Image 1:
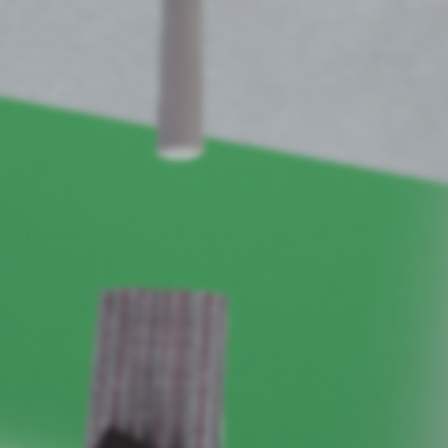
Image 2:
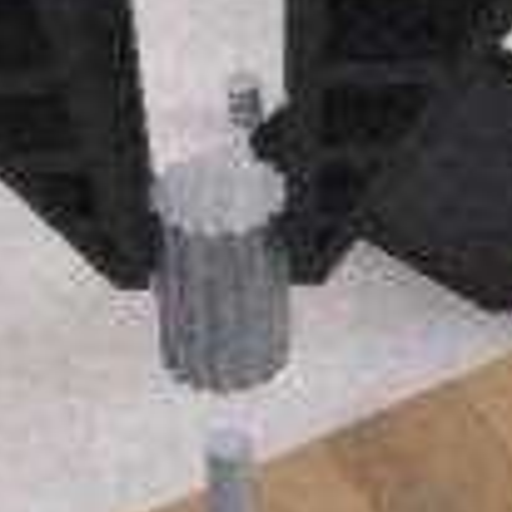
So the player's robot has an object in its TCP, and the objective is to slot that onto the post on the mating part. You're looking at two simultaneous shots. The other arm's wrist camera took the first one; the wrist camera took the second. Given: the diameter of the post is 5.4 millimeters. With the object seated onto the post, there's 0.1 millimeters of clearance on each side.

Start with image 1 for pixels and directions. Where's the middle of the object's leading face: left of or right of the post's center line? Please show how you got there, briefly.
Leading end at [164, 293], post at [179, 154]
Gap along the axis ≈ 14.8 mm
Pushed straight on, it lands at [167, 155]
Its miss has a component of 11.9 px left
Scale that way ≈ 8.68 px/mm
Offset = 11.9 / 8.68 = 1.4 mm
So: Left
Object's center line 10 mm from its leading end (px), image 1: [156, 395]
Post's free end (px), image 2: [227, 441]
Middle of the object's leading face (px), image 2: [225, 349]
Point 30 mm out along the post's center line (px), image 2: [216, 226]
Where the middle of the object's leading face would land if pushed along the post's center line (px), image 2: [231, 449]
